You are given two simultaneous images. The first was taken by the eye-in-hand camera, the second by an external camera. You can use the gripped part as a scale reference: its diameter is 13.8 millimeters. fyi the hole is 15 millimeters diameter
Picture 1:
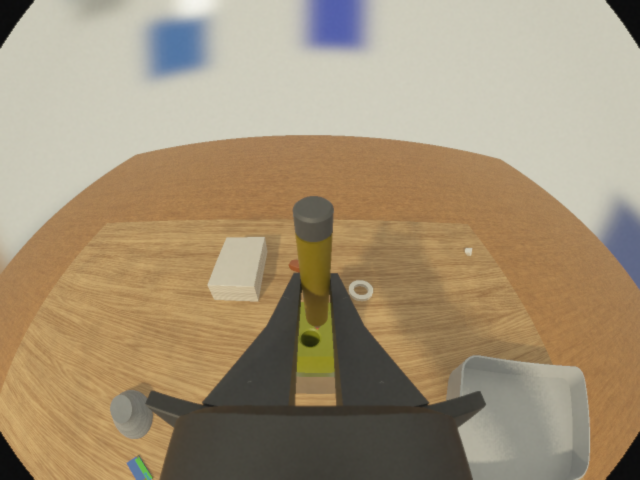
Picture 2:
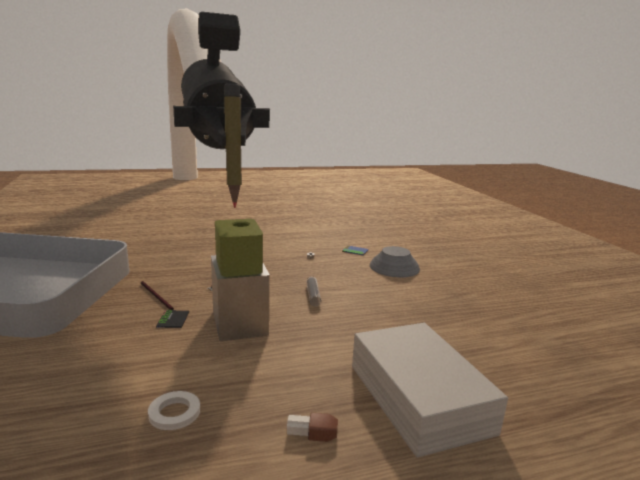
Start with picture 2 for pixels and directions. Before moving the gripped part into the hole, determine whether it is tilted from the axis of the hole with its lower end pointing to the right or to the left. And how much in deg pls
0 degrees

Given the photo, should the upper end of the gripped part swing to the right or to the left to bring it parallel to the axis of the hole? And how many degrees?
0 degrees

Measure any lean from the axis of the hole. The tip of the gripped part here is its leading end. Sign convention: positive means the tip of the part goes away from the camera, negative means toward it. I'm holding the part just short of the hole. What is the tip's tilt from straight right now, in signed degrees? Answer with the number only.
-9

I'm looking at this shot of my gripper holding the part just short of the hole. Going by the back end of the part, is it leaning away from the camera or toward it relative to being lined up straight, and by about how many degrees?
Away from the camera, 9°
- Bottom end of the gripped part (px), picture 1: [317, 328]
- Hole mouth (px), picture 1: [310, 337]
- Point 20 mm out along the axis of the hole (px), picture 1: [309, 324]
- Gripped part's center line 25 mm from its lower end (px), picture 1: [316, 314]
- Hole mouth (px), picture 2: [240, 224]
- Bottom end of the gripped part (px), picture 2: [234, 208]
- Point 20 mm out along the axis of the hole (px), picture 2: [240, 203]
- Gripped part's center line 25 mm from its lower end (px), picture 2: [234, 180]
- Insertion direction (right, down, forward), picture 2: [-0.05, 0.94, 0.34]
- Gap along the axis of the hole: 15.5 mm
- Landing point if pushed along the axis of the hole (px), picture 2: [235, 224]
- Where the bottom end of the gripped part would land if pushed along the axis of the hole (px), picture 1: [317, 338]
